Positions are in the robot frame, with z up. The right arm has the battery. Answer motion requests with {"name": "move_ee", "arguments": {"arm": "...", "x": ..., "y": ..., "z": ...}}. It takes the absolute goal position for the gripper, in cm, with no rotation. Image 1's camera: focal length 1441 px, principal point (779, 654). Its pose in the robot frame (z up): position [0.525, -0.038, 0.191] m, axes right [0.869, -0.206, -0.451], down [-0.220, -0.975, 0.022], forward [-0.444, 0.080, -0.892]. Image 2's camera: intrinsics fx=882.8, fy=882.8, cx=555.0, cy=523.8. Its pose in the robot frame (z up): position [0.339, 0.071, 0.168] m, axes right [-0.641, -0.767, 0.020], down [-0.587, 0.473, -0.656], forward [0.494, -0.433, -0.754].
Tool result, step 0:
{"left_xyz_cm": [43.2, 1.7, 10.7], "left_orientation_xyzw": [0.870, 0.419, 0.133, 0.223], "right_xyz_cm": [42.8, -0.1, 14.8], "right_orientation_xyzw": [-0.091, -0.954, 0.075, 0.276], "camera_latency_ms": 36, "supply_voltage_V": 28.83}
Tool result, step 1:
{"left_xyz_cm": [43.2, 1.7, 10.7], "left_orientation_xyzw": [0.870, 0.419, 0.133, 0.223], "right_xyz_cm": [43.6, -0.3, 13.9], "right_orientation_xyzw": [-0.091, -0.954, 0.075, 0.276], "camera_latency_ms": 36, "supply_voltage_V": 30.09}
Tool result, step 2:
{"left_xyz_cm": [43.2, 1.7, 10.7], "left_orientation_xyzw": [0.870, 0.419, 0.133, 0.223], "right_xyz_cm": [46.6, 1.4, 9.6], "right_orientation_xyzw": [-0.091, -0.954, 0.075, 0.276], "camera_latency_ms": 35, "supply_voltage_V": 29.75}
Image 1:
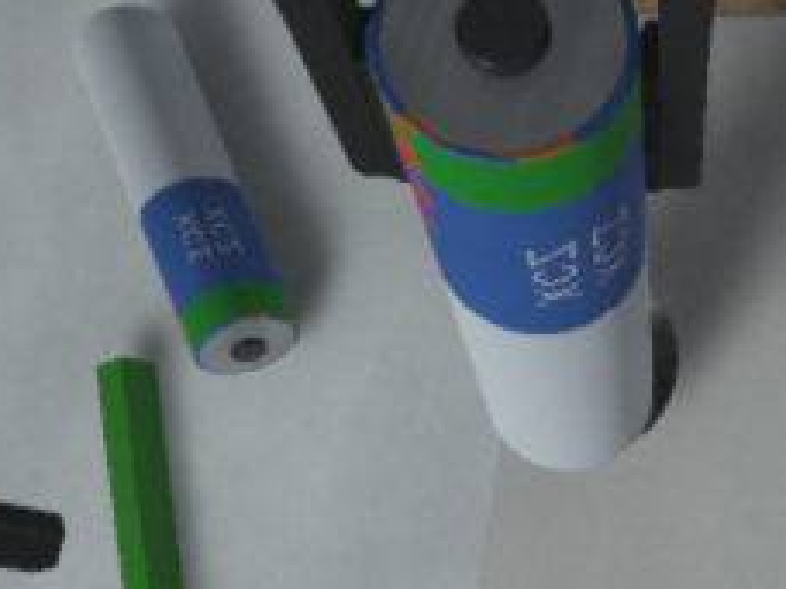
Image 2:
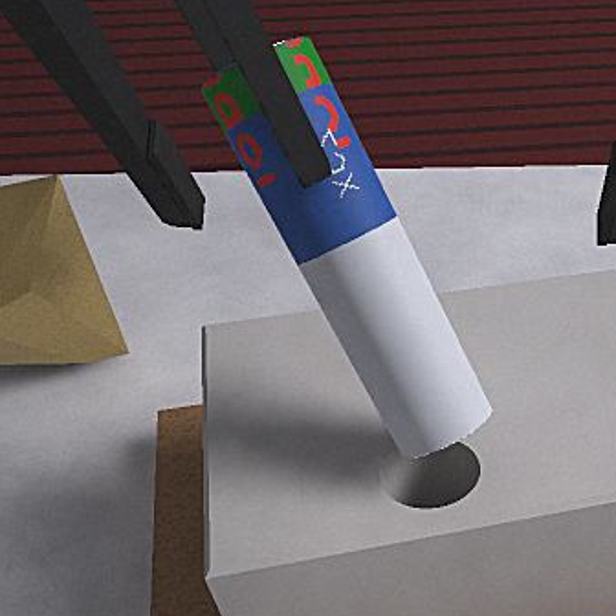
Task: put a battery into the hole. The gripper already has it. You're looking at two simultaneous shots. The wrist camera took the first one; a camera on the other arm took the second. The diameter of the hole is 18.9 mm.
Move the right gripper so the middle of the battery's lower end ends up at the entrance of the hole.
{"name": "move_ee", "arguments": {"arm": "right", "x": 46.7, "y": 1.8, "z": 8.8}}
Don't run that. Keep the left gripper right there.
{"name": "move_ee", "arguments": {"arm": "left", "x": 43.2, "y": 1.7, "z": 10.7}}
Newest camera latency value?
35 ms
